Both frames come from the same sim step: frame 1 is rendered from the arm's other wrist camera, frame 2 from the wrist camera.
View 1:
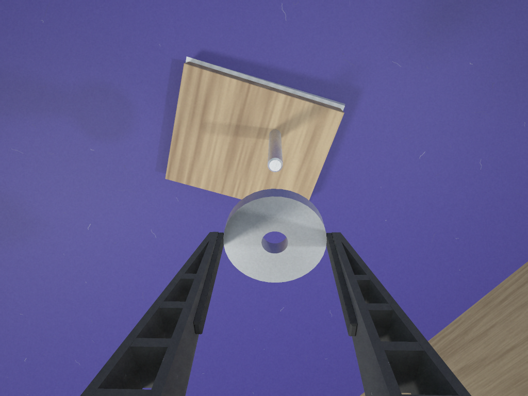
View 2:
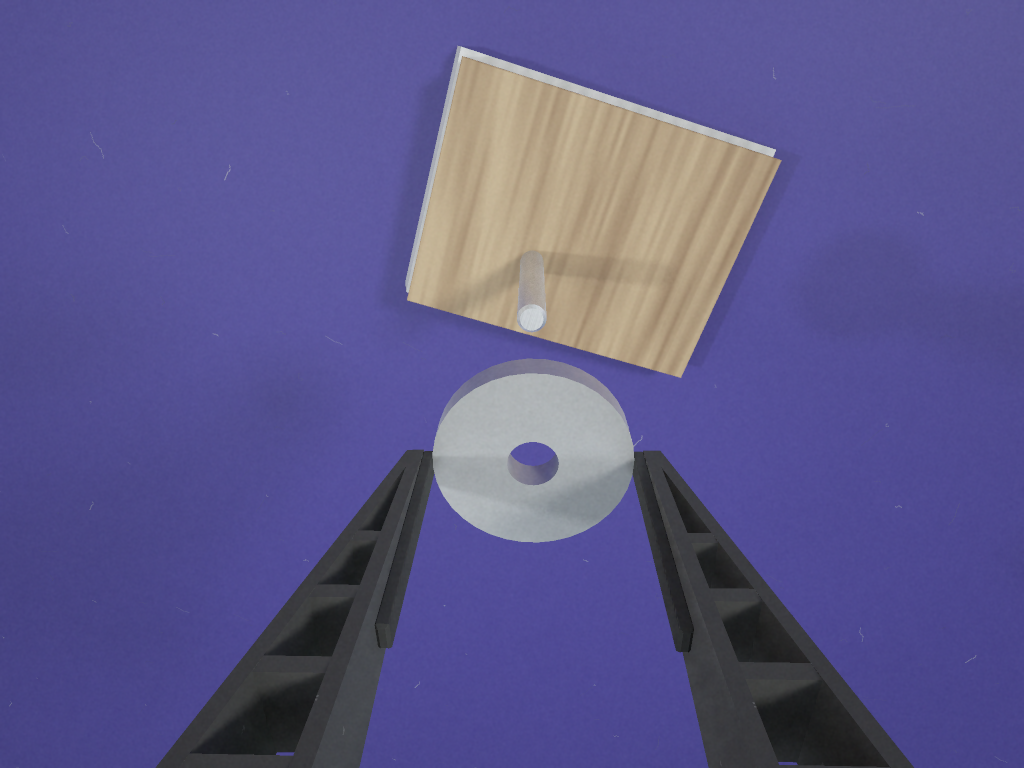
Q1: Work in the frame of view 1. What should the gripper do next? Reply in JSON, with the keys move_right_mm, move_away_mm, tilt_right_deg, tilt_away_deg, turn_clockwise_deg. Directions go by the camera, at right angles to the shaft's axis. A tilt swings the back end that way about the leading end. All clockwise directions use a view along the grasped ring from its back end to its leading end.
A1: {"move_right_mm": 0.3, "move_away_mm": -0.2, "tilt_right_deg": 0, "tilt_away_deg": 0, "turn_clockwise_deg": 0}

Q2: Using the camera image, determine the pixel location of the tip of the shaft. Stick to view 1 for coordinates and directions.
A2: (275,165)

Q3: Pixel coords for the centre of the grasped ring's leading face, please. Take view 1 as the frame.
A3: (274,232)

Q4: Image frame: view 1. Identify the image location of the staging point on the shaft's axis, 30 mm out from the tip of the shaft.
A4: (275,188)

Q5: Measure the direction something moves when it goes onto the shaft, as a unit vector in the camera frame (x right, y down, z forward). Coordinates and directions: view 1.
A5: [0.03, -0.45, 0.89]

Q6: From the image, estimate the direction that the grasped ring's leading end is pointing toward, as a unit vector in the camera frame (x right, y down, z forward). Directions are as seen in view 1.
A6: [0.03, -0.45, 0.89]

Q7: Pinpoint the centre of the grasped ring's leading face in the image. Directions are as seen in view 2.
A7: (532,445)

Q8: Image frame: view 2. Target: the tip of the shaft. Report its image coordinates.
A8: (531,319)

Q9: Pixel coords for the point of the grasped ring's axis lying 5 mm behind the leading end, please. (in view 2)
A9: (532,459)

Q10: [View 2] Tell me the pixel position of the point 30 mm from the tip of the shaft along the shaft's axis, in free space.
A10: (531,362)

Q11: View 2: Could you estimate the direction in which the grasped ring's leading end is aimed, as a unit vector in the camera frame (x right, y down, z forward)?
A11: [0.03, -0.45, 0.89]

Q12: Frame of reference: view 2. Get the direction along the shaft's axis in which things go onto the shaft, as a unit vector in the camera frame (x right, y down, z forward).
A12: [0.03, -0.45, 0.89]

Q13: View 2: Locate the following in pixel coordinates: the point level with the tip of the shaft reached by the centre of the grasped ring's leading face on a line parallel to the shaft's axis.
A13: (532,318)

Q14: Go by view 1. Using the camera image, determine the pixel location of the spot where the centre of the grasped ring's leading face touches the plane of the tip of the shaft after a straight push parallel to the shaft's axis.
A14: (274,166)

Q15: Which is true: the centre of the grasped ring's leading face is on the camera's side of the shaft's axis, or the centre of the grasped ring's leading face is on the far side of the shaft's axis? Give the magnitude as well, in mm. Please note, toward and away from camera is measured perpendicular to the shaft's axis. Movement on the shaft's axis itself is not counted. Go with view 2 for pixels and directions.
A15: 0 mm

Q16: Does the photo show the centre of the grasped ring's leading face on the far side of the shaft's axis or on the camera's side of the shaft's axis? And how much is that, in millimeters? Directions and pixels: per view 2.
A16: 0 mm
